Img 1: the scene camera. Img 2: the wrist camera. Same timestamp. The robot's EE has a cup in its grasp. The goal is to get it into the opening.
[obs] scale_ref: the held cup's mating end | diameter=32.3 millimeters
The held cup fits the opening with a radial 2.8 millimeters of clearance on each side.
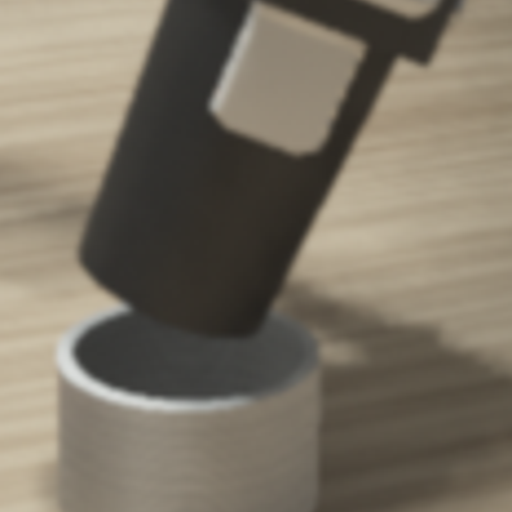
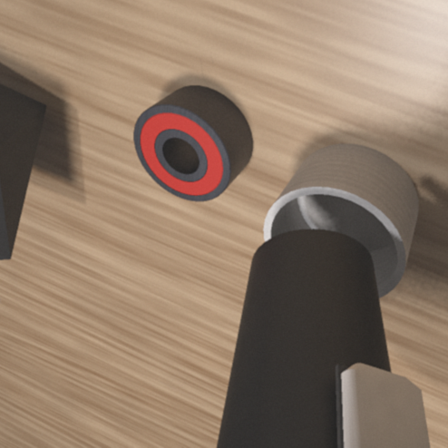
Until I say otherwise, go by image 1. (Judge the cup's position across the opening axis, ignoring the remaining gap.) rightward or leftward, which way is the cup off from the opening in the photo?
leftward
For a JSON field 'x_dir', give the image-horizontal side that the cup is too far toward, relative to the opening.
left
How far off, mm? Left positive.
3.0 mm
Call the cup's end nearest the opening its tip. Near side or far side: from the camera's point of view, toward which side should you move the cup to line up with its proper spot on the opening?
Near side
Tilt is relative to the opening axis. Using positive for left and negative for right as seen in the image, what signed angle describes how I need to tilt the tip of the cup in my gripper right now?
-21.4°
